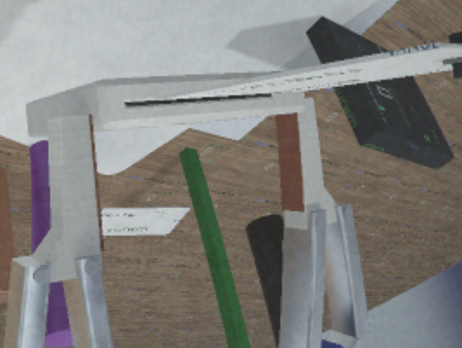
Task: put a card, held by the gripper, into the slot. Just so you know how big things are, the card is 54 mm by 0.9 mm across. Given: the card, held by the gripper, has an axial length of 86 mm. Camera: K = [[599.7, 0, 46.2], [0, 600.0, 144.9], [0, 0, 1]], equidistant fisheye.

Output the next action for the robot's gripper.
It's lined up and straight, so push it straight in.
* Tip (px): [236, 93]
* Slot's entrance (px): [205, 98]
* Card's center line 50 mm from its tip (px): [372, 71]
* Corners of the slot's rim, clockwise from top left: [129, 101], [270, 92], [270, 96], [129, 106]
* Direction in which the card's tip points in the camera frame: [-0.32, 0.02, 0.95]
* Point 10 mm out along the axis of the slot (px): [224, 95]
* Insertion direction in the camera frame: [-0.32, 0.02, 0.95]
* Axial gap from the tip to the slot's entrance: 15.9 mm
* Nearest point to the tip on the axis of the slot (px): [236, 93]
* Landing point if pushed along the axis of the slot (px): [205, 98]
